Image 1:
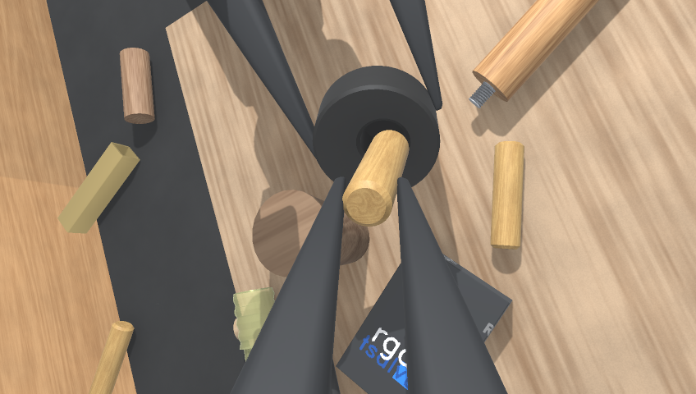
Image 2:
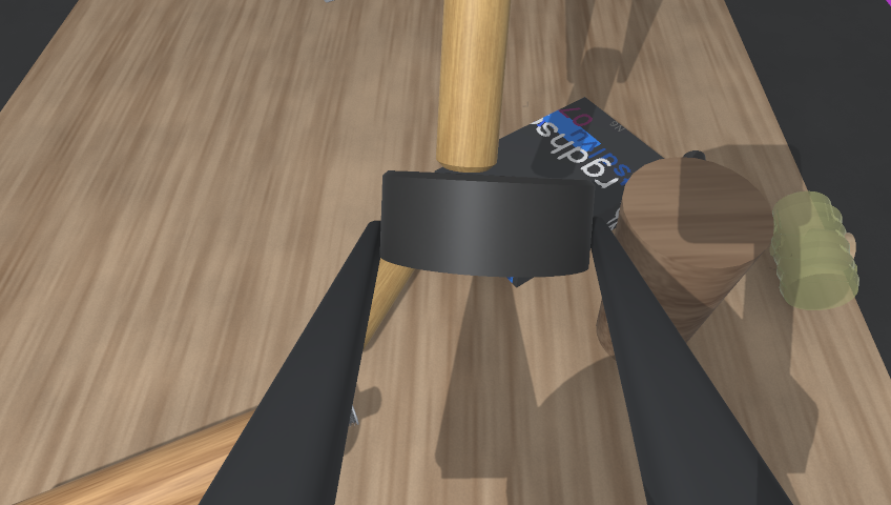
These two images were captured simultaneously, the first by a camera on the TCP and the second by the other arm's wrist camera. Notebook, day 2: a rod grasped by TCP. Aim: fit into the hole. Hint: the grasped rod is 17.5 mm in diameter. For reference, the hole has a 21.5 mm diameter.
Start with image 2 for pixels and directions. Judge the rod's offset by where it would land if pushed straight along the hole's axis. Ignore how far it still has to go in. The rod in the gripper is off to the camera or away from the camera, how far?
Away from the camera, 2 mm.

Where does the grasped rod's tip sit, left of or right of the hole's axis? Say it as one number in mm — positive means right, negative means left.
-2

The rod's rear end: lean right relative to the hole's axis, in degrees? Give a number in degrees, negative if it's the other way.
1

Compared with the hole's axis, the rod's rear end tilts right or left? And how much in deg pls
right, 1°

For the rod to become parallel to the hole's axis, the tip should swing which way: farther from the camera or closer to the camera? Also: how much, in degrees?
closer, 14°

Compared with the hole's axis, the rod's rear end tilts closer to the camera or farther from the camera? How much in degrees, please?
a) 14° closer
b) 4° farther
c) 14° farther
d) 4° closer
a
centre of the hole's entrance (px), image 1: (383, 143)
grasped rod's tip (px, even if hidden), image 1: (390, 147)
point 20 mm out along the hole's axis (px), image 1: (382, 166)
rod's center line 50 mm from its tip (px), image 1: (372, 189)
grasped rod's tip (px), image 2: (465, 166)
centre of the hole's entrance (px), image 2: (474, 174)
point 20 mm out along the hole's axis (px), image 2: (478, 102)
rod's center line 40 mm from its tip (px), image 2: (476, 17)
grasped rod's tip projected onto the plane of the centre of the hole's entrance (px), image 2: (465, 174)
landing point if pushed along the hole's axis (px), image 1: (390, 145)

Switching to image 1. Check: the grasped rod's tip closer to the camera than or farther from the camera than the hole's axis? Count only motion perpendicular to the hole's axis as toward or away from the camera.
farther

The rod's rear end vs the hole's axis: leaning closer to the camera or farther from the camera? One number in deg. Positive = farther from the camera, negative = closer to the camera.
-12

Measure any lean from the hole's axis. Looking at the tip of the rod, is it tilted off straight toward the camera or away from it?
Away
